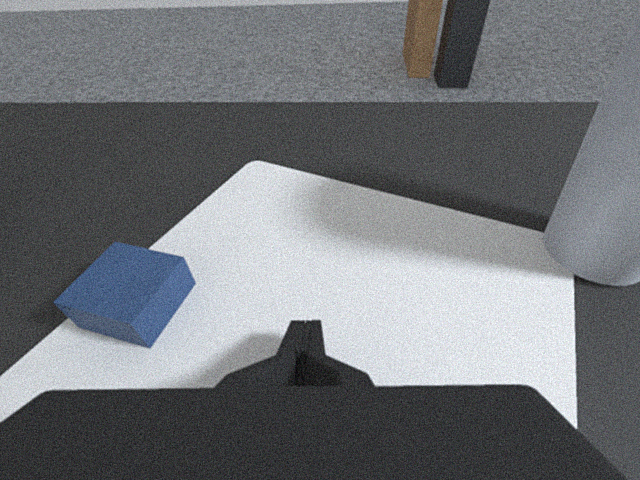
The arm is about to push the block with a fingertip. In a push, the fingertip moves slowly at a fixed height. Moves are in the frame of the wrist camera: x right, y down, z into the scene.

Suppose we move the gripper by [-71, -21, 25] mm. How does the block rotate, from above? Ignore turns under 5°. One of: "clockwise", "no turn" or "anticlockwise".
anticlockwise

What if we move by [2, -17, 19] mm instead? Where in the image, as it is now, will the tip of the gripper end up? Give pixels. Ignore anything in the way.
[312, 286]

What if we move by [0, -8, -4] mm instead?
[306, 318]
